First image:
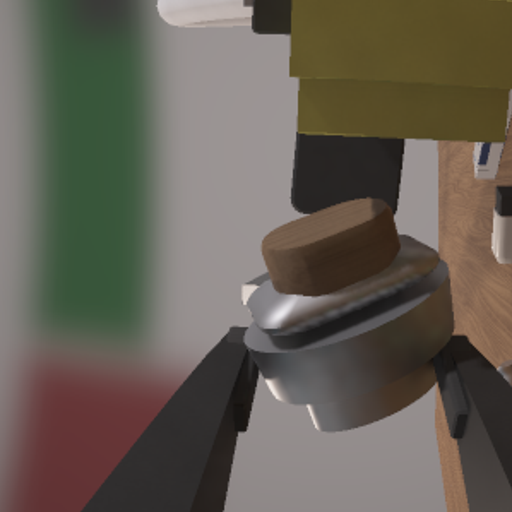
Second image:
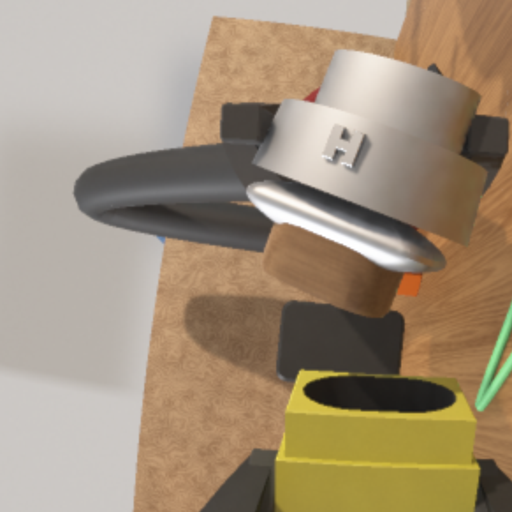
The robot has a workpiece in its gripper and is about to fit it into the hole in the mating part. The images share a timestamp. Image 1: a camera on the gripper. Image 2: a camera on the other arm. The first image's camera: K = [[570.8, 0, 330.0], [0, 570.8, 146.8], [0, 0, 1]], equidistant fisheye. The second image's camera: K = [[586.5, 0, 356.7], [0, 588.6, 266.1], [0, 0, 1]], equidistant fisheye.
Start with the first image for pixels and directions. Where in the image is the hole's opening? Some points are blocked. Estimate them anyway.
(395,125)

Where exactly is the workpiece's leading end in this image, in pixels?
(324,222)

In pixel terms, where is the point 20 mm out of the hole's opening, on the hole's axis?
(388,223)

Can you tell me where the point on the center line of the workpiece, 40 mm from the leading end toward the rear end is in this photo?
(372,379)

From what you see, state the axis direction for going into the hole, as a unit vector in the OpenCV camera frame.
[0.04, -0.97, -0.22]

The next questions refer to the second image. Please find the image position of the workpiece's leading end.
(321,291)

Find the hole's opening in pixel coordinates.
(379,392)

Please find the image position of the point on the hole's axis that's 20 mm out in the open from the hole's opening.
(386,297)

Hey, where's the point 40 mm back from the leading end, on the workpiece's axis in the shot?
(394,101)

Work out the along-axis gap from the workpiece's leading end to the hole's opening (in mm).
20.8 mm

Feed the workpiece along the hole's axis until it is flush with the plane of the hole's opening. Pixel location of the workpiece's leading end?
(317,391)

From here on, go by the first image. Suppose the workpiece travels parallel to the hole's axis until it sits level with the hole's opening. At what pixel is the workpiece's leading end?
(329,120)

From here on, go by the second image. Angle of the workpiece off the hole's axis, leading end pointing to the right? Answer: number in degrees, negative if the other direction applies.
-18

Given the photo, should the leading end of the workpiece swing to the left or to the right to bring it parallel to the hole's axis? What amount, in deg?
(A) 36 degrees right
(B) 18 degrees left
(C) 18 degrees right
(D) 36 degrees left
C

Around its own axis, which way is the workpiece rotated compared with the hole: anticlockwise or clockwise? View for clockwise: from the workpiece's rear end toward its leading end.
clockwise

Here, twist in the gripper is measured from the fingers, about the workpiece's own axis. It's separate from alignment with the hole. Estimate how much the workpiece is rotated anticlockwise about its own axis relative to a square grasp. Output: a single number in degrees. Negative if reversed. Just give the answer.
-20

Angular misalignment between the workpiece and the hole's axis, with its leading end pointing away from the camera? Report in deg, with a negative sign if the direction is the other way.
-1

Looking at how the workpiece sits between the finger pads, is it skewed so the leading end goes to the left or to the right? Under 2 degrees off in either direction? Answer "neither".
left

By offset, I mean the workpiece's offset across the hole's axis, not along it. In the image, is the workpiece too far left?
Yes

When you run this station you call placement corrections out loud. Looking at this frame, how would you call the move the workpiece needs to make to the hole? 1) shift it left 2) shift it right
2

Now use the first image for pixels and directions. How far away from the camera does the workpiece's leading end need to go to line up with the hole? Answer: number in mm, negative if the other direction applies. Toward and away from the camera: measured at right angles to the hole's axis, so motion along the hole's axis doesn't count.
-0.4
